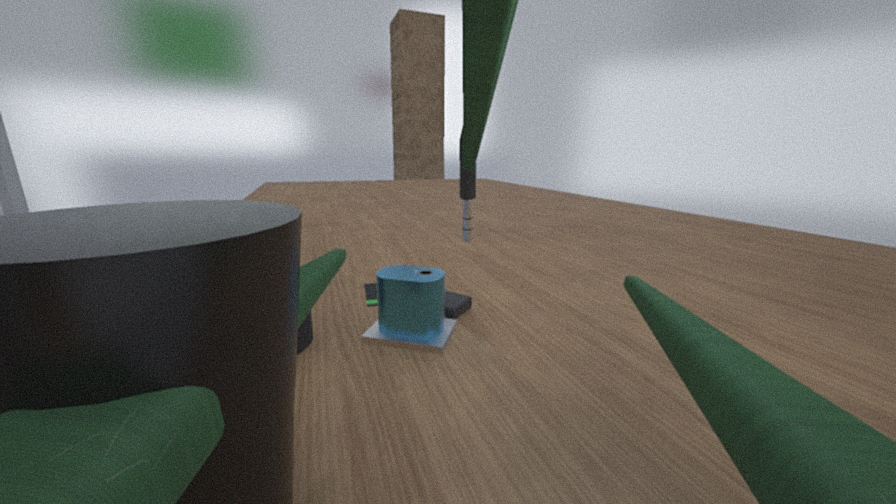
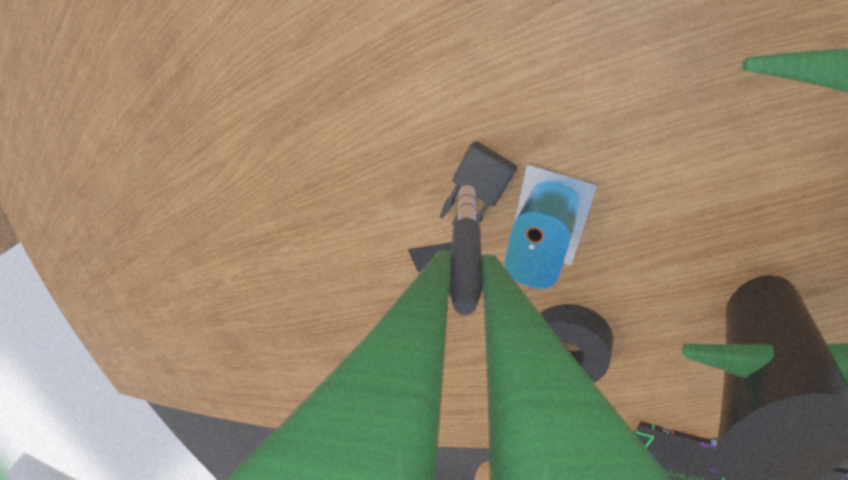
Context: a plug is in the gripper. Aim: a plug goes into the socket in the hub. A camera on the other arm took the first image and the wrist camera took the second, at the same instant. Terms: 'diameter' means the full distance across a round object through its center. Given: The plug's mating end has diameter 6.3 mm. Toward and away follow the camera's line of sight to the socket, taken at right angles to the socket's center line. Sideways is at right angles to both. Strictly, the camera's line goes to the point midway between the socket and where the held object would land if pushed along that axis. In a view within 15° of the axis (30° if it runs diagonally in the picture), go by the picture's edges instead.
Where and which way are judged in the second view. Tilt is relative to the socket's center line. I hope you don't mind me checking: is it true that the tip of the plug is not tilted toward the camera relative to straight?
Yes
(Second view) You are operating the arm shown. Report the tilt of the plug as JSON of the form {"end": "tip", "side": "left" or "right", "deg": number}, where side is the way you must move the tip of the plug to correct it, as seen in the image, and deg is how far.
{"end": "tip", "side": "right", "deg": 17}
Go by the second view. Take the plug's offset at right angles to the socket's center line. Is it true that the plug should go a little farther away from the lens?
Yes
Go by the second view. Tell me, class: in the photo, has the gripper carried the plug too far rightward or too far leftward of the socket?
It has carried it too far leftward.
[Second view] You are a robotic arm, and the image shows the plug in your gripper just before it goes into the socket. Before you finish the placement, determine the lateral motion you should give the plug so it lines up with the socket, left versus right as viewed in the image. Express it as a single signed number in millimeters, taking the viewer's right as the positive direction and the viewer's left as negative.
+33 mm
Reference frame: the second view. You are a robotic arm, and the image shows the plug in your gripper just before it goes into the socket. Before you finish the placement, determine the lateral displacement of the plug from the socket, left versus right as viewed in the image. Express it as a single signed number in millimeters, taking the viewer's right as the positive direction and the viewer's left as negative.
-33 mm
